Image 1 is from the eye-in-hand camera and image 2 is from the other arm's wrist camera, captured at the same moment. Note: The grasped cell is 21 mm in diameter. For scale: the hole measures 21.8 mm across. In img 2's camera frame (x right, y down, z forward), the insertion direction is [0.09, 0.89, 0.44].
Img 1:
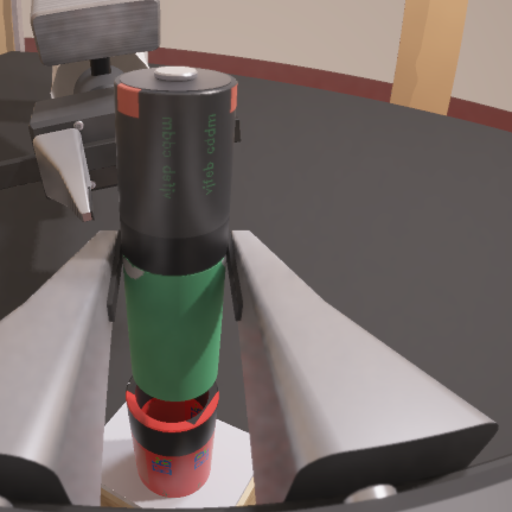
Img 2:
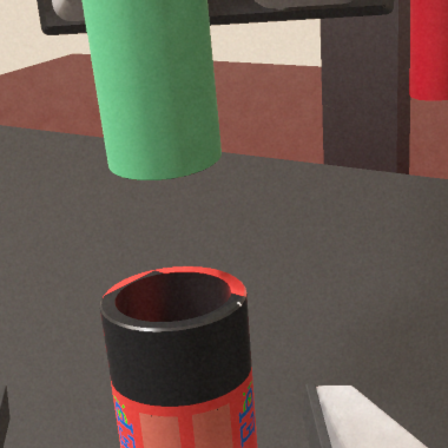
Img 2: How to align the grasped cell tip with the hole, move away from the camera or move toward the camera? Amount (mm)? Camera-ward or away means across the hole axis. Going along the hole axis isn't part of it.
9.4 mm toward
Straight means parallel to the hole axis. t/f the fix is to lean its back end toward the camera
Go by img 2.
false
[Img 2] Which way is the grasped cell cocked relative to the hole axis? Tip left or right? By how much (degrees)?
1.1° right
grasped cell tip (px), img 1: (174, 369)
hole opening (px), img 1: (172, 392)
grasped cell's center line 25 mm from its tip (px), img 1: (174, 290)
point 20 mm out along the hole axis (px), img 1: (171, 349)
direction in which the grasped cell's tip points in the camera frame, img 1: [-0.03, 0.89, 0.45]
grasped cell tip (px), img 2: (165, 160)
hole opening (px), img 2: (172, 295)
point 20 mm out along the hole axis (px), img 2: (161, 193)
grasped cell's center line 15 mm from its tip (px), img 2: (155, 79)
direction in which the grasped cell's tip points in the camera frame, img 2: [0.10, 0.86, 0.50]
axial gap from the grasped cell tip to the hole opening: 23.1 mm
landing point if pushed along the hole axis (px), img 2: (177, 274)
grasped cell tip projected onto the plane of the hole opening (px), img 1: (175, 418)
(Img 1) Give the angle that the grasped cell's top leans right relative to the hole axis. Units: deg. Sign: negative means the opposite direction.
+0.3
